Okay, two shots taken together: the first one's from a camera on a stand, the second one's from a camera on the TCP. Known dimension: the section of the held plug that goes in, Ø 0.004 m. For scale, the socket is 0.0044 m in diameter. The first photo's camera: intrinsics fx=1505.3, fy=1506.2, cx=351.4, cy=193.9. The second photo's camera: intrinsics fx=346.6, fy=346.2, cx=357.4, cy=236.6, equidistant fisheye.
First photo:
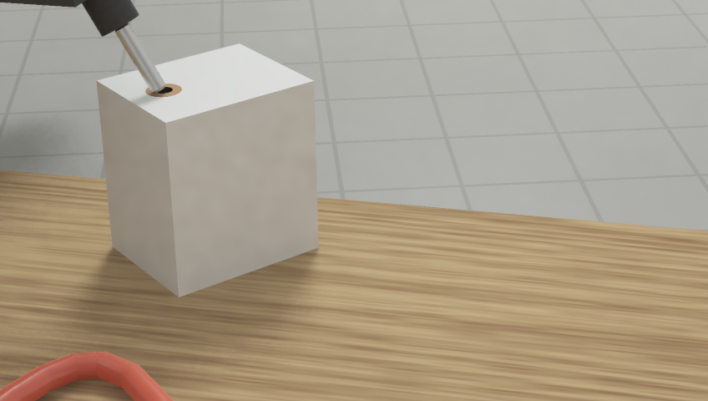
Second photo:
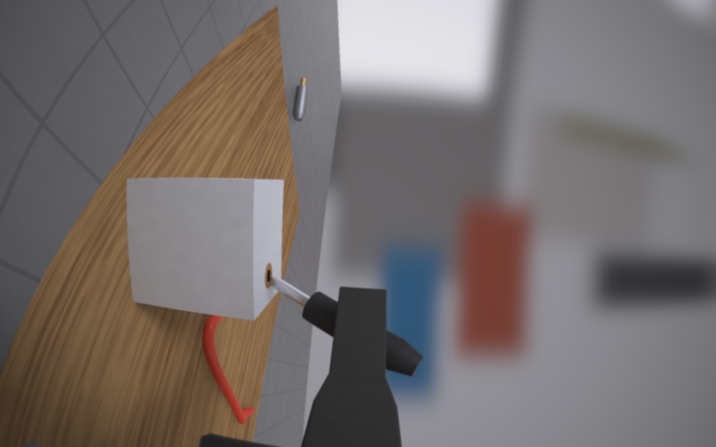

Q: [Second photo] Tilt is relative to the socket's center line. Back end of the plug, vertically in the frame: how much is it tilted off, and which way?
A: 23°, down
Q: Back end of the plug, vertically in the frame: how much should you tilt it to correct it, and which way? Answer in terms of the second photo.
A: 23°, up
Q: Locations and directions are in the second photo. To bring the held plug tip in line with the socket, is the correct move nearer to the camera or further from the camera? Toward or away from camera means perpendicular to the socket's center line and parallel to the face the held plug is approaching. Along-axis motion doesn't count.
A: Nearer
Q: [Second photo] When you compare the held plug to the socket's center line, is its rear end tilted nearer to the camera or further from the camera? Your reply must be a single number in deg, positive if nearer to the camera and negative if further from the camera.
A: 20
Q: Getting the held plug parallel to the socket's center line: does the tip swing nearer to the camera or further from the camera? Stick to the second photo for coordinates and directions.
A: Nearer
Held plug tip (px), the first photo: [159, 90]
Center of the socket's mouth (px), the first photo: [163, 90]
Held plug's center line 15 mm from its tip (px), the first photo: [127, 36]
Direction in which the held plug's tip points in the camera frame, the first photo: [0.49, 0.84, 0.23]
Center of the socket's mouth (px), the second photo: [268, 275]
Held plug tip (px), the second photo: [271, 279]
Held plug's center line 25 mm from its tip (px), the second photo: [330, 316]
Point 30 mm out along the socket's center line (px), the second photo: [356, 282]
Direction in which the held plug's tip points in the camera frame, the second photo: [-0.83, -0.40, 0.38]
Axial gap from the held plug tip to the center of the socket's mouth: 0.9 mm
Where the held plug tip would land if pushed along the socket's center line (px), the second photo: [269, 279]
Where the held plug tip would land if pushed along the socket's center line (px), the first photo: [160, 93]
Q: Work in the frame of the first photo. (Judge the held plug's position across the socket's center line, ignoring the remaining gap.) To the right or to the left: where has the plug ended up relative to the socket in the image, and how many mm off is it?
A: To the left, 0.9 mm
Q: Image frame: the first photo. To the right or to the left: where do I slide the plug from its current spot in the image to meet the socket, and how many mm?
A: To the right, 0.9 mm
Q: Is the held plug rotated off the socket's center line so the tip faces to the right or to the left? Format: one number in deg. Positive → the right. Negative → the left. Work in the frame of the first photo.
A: 27
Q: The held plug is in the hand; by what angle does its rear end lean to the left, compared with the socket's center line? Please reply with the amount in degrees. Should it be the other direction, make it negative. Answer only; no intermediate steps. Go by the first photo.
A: 27
